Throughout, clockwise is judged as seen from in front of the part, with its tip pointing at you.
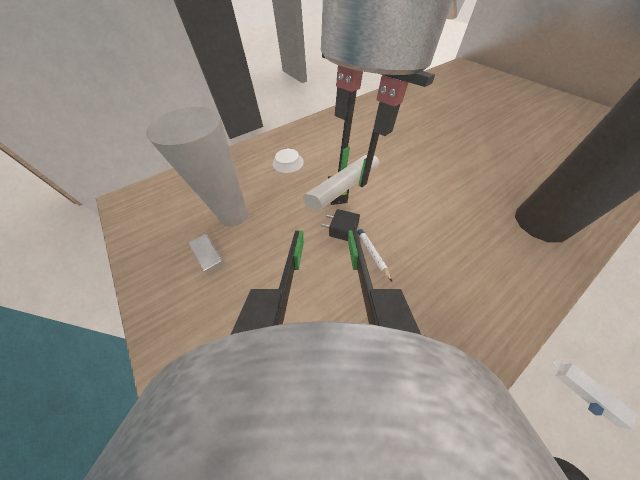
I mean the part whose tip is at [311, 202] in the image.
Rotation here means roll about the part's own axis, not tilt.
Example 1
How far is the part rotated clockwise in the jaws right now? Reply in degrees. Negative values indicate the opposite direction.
-20
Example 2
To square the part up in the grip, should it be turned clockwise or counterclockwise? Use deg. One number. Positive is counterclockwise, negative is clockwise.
-20
